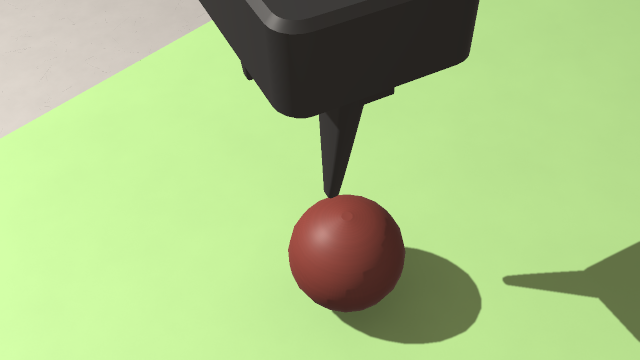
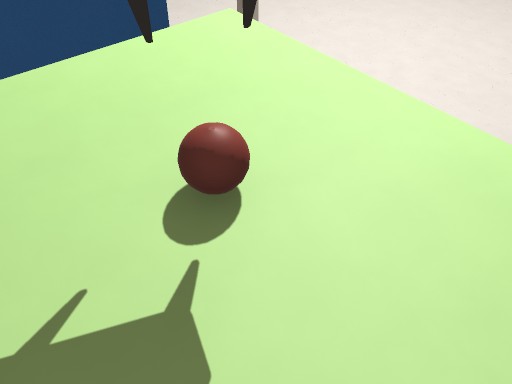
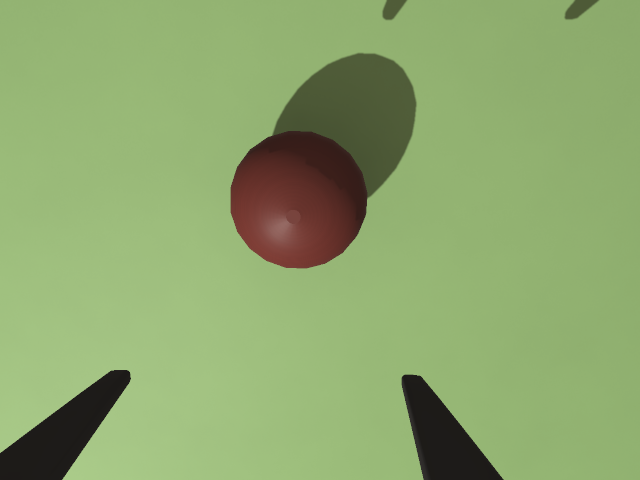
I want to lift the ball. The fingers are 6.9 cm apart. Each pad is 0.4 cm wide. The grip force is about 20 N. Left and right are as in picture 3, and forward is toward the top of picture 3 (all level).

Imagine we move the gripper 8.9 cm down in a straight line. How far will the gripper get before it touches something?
All the way
